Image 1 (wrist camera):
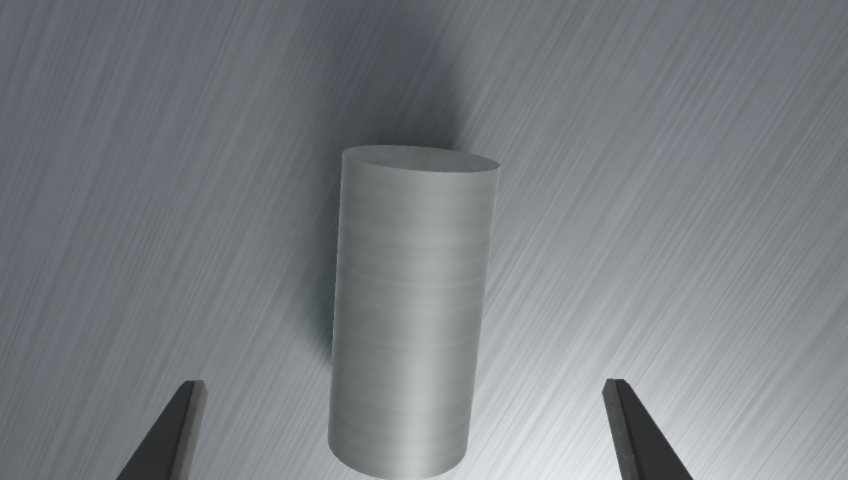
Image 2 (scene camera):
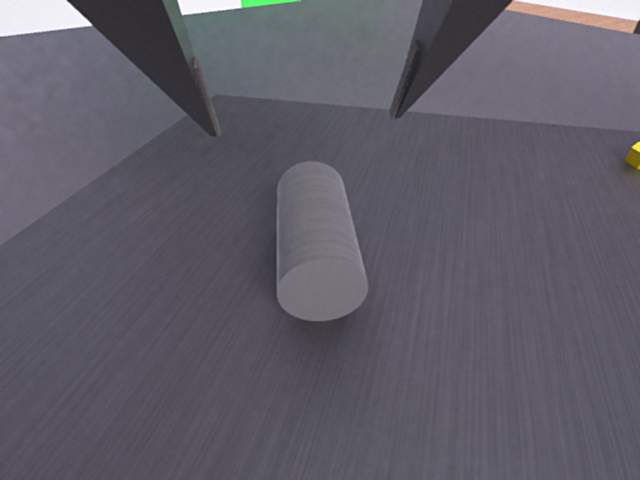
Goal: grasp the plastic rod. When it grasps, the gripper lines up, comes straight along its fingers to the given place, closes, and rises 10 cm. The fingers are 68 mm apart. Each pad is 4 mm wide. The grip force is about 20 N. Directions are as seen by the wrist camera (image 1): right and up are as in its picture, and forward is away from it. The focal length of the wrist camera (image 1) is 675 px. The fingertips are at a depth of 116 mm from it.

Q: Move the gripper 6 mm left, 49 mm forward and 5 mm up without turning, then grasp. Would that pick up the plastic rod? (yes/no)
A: yes
